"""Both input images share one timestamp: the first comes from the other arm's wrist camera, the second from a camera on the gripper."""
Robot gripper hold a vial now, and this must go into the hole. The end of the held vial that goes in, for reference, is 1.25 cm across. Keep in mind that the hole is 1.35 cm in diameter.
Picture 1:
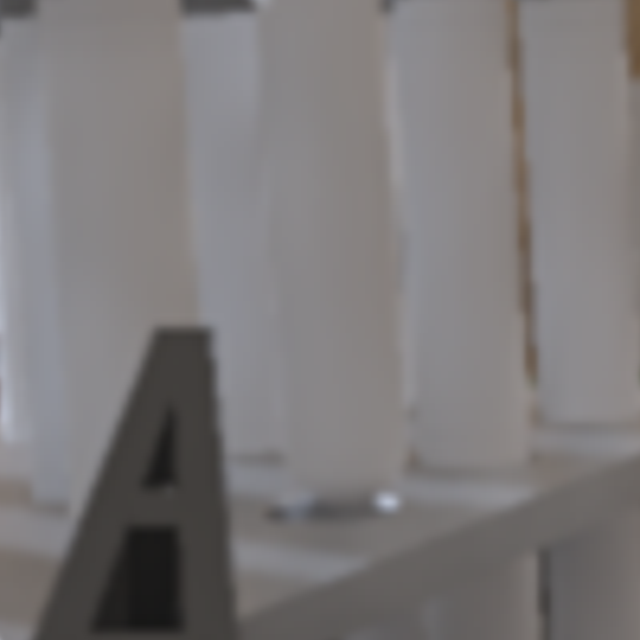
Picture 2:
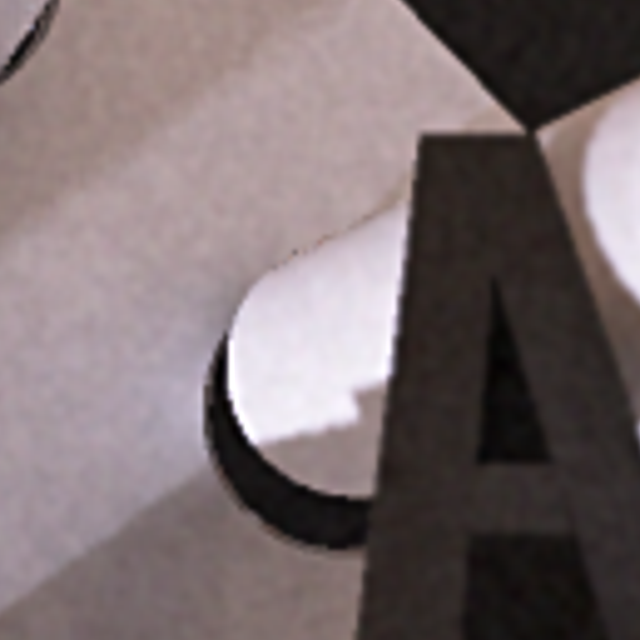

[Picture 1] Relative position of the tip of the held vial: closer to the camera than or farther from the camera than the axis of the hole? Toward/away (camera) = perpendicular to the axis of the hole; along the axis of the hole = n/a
Farther

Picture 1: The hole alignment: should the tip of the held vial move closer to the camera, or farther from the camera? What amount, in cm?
Closer, 0.10 cm
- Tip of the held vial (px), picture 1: (347, 504)
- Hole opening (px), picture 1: (329, 508)
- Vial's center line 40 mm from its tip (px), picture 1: (323, 105)
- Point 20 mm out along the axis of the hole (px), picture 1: (317, 309)
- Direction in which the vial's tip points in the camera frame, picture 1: [0.07, 1.00, 0.07]
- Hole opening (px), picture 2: (344, 413)
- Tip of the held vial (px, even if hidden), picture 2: (335, 372)
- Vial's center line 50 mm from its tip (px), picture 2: (540, 313)
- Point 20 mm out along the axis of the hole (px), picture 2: (414, 397)
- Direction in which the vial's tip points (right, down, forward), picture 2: [0.00, 0.13, 0.99]
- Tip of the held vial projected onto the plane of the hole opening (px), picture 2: (334, 373)
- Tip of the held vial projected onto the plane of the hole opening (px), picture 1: (347, 505)

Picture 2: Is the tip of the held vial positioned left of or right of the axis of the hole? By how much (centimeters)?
Left, 0.04 cm
